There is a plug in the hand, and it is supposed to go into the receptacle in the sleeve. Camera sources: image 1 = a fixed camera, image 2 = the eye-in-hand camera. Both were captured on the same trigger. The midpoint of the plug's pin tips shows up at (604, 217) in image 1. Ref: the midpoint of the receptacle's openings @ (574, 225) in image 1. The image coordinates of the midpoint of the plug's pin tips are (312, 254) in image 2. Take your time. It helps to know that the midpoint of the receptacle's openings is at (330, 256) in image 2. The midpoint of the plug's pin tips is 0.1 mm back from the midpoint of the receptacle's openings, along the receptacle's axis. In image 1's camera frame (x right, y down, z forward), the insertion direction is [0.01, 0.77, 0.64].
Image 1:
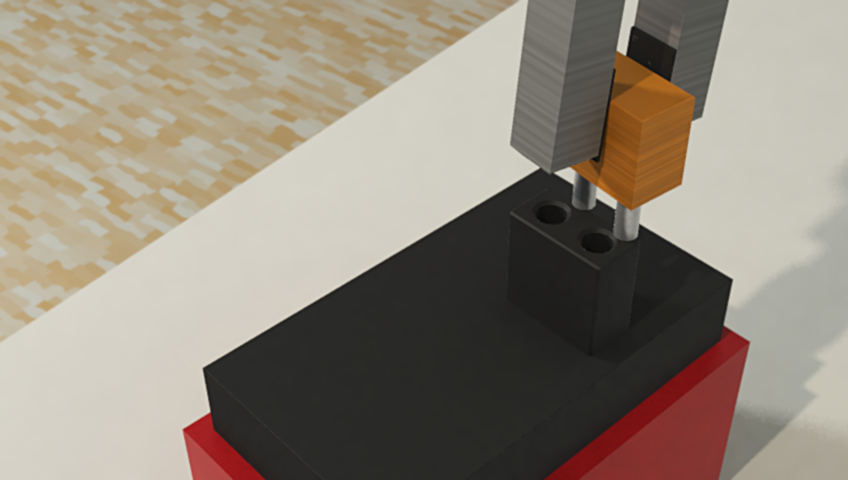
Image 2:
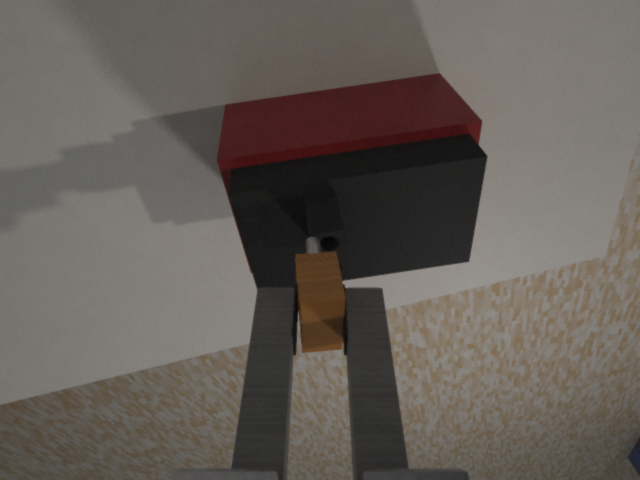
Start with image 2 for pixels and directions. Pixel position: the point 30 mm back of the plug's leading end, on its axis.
(321, 321)
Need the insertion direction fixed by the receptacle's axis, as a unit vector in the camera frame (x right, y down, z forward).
[-0.10, -0.65, 0.75]
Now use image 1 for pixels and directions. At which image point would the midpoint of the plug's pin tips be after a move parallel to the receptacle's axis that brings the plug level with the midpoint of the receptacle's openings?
(604, 218)
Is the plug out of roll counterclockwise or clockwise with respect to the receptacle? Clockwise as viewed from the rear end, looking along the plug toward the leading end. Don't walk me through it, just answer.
clockwise
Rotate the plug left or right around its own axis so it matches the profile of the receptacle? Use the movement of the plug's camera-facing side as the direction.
right
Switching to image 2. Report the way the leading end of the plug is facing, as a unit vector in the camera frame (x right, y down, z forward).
[-0.10, -0.65, 0.75]
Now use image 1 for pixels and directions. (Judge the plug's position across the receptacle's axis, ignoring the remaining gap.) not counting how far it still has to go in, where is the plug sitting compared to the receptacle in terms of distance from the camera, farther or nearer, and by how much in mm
farther, 3.3 mm
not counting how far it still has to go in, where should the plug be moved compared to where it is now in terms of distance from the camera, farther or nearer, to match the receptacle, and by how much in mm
nearer, 3.3 mm
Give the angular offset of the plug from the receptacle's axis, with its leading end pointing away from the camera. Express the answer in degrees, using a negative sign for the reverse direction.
0
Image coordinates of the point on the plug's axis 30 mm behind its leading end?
(618, 89)
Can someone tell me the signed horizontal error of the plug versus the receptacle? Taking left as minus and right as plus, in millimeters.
+5.7 mm
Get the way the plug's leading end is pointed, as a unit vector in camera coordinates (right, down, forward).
[0.01, 0.77, 0.64]
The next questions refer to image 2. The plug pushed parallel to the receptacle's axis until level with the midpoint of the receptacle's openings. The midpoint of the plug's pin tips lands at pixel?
(312, 254)
